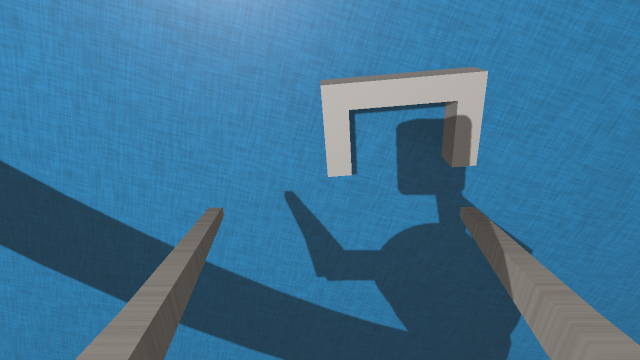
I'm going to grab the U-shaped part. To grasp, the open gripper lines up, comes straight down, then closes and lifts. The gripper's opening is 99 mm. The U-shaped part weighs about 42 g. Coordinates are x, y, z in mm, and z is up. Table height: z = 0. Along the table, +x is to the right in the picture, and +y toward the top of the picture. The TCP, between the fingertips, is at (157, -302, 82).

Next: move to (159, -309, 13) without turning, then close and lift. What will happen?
It's held firmly, and lifts cleanly.

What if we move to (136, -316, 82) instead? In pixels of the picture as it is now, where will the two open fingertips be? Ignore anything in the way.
(178, 239) and (405, 238)

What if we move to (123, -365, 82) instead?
(170, 320) and (369, 320)

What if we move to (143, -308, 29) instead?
(224, 172) and (398, 171)
